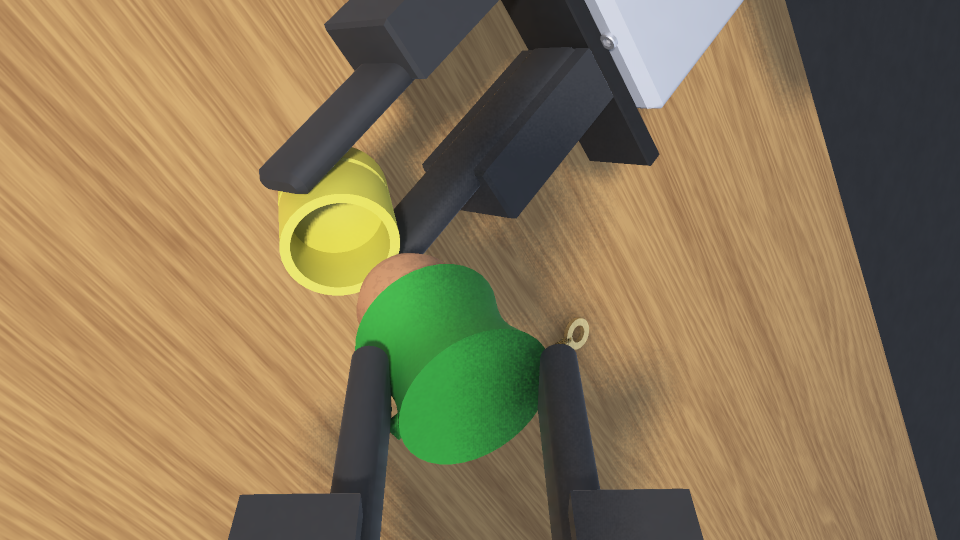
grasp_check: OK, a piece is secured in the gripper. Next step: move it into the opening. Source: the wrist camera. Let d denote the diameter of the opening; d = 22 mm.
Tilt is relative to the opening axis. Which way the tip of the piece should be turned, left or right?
It should be turned to the right.
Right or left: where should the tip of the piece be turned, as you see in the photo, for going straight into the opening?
right
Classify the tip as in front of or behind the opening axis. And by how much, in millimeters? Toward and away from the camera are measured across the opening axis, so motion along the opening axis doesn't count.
2 mm behind
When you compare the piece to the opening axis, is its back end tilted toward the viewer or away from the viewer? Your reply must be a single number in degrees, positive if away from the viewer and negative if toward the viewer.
2
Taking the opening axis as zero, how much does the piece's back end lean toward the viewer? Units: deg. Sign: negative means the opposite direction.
-2
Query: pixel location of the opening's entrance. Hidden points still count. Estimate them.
(340, 246)
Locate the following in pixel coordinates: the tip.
(399, 289)
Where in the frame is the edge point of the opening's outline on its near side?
(332, 203)
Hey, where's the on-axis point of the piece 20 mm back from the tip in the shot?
(439, 345)
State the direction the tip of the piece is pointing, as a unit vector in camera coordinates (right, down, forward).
[-0.44, -0.51, 0.73]
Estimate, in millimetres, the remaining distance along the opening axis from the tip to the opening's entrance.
18 mm
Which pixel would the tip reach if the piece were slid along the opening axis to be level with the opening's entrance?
(389, 243)
